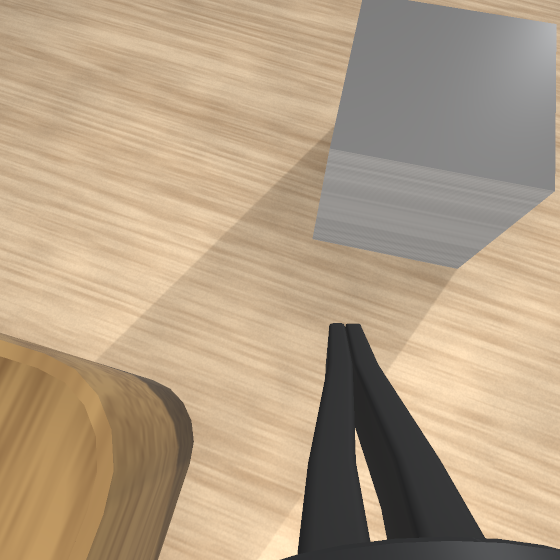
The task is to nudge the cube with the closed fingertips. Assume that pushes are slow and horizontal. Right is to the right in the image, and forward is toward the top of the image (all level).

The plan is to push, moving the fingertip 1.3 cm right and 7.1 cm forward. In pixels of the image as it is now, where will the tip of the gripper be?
(370, 142)

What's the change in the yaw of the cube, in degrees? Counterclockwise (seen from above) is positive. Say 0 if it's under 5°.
-21

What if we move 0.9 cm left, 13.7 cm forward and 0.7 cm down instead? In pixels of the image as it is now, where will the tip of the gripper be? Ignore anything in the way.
(301, 20)

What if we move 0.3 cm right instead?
(353, 345)

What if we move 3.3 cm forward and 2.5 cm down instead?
(328, 268)

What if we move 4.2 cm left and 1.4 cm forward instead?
(202, 301)

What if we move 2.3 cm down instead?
(332, 356)

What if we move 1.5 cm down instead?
(335, 352)
